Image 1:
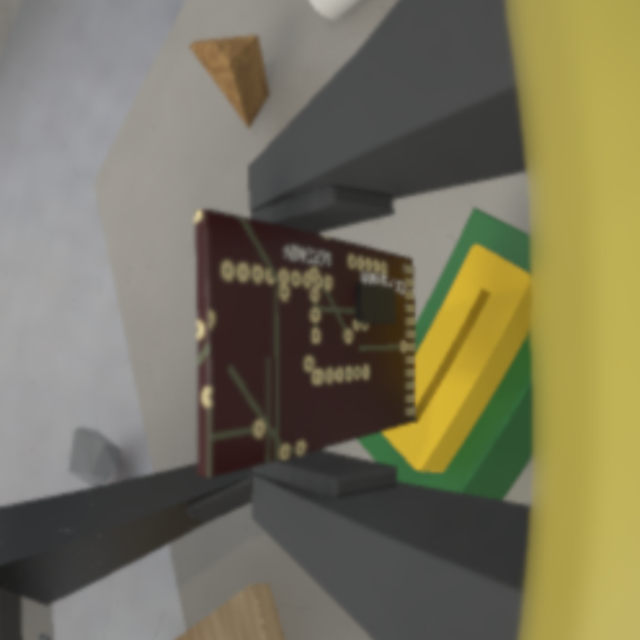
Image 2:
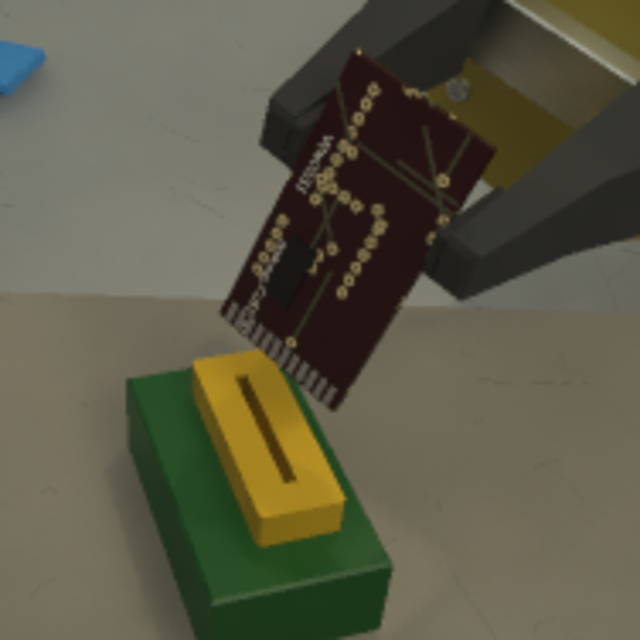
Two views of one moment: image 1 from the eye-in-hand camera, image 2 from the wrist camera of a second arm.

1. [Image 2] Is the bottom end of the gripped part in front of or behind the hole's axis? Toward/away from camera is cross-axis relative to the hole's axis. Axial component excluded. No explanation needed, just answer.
behind
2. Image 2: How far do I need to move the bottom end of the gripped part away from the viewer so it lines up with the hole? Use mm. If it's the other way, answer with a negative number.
-1.7
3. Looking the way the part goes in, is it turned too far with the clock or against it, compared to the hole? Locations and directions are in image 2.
Against it
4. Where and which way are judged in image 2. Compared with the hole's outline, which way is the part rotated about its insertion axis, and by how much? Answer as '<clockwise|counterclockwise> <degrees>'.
counterclockwise 31.5
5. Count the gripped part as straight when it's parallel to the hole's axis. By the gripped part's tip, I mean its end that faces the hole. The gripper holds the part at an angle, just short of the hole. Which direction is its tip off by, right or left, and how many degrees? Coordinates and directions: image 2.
Left, 19.8 degrees
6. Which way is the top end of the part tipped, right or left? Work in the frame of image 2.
It's tipped right.
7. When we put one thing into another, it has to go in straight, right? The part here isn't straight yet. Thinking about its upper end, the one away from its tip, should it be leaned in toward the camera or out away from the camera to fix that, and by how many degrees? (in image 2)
In toward the camera, 7.0 degrees.
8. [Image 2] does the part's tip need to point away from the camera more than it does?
yes
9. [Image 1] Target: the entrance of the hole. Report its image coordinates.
(450, 357)
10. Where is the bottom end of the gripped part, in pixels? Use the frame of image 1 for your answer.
(411, 340)
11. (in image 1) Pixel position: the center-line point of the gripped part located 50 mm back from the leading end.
(204, 343)
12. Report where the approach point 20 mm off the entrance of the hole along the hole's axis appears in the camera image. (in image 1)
(375, 333)
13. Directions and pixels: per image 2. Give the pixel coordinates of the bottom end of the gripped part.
(276, 361)
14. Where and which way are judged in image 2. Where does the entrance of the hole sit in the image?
(264, 426)
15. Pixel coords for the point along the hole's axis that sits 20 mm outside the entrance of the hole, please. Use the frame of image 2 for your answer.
(273, 336)
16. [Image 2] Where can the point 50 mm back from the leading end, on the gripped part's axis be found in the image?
(423, 99)
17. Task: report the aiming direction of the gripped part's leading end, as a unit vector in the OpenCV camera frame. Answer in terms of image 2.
[-0.39, 0.75, 0.54]
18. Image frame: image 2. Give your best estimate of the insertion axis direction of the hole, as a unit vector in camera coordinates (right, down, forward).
[-0.04, 0.76, 0.65]
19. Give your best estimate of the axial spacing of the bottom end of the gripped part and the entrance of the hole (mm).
13.4 mm
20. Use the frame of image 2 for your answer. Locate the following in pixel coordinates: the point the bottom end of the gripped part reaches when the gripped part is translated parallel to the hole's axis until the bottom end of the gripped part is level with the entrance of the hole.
(270, 420)
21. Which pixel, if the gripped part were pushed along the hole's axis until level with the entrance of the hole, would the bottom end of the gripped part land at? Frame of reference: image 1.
(458, 355)
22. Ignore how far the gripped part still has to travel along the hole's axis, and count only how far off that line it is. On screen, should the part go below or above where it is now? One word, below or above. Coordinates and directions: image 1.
below
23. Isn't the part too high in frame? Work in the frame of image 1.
Yes
